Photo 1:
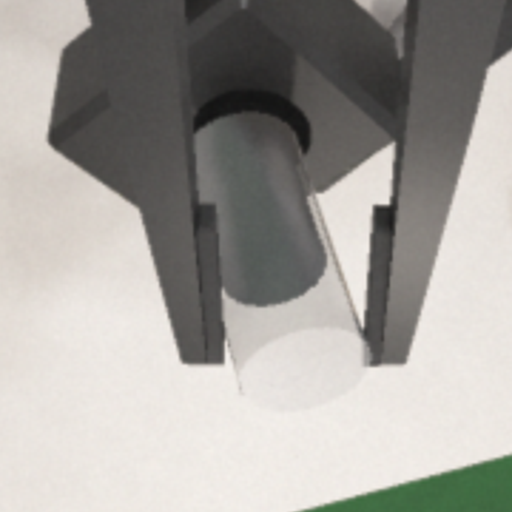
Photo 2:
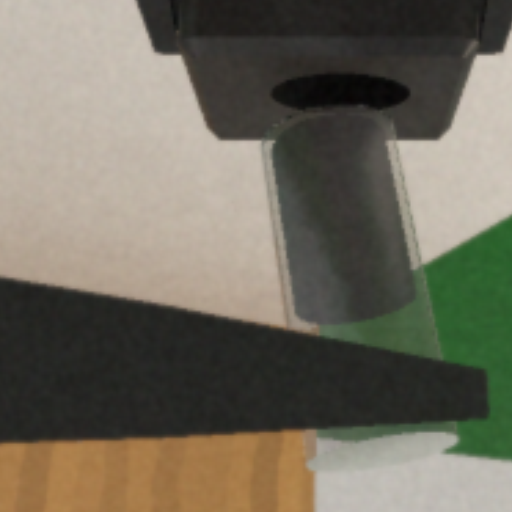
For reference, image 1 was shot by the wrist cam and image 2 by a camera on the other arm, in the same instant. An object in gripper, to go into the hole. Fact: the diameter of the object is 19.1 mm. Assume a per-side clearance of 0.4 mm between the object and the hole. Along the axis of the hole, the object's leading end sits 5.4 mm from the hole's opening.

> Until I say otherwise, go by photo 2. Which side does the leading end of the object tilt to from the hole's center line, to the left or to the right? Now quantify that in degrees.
Left, 9 degrees
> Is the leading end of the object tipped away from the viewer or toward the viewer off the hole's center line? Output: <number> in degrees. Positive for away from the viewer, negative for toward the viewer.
10
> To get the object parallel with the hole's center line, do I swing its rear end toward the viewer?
No
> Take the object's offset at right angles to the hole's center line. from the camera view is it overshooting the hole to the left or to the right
to the left
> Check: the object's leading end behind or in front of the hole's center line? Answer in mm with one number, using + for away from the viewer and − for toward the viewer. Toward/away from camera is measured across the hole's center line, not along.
0.6
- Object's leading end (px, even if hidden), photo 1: (238, 154)
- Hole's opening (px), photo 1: (251, 136)
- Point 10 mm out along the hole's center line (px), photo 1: (249, 180)
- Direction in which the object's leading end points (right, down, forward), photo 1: [-0.24, -0.79, 0.57]
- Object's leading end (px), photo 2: (326, 132)
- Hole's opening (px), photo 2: (340, 94)
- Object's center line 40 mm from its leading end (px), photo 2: (376, 418)
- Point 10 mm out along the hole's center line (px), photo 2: (340, 163)
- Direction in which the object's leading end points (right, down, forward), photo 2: [-0.16, -0.86, 0.49]
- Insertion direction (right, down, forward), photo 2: [0.00, -0.94, 0.33]
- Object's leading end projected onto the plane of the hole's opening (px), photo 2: (326, 95)
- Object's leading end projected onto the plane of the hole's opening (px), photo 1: (239, 130)
